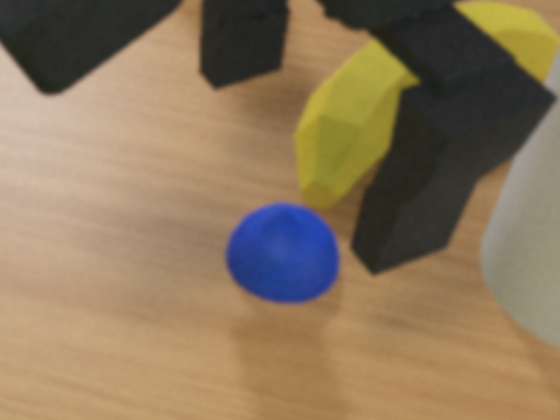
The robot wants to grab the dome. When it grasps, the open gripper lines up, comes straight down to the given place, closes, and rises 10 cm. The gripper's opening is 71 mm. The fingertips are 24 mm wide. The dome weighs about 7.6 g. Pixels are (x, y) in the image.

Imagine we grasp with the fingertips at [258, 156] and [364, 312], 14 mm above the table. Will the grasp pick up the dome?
No.
